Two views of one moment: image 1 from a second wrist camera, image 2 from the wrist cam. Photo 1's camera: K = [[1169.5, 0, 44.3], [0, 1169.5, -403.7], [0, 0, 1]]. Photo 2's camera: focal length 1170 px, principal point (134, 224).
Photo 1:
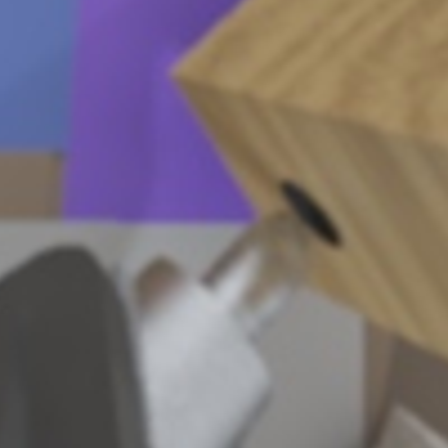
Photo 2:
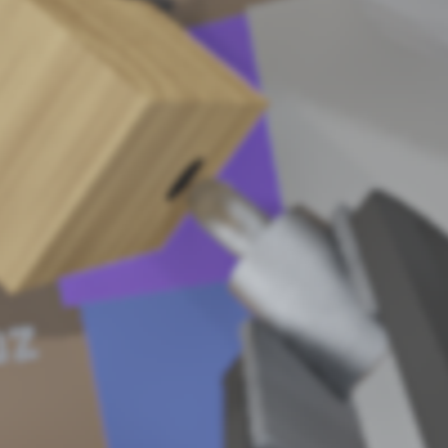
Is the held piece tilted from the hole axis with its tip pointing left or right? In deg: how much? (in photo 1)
1° left

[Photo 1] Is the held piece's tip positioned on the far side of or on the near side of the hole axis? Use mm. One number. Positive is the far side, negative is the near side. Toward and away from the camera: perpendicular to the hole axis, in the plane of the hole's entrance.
-0.1

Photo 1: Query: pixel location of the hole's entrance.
(310, 213)

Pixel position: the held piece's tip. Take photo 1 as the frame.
(296, 230)

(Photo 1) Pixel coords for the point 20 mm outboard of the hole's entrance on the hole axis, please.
(170, 367)

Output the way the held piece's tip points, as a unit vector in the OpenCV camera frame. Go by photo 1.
[0.75, -0.49, 0.45]

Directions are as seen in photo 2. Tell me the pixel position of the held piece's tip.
(196, 189)

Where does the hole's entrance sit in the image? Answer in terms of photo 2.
(184, 179)

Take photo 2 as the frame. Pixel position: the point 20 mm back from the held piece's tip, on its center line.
(309, 283)

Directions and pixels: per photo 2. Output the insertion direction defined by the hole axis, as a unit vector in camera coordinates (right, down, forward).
[-0.73, -0.64, 0.26]

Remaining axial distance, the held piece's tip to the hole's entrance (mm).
2.3 mm

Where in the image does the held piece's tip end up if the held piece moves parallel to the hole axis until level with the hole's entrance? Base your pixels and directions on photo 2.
(184, 179)

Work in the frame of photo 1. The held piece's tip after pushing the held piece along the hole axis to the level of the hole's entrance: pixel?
(311, 213)
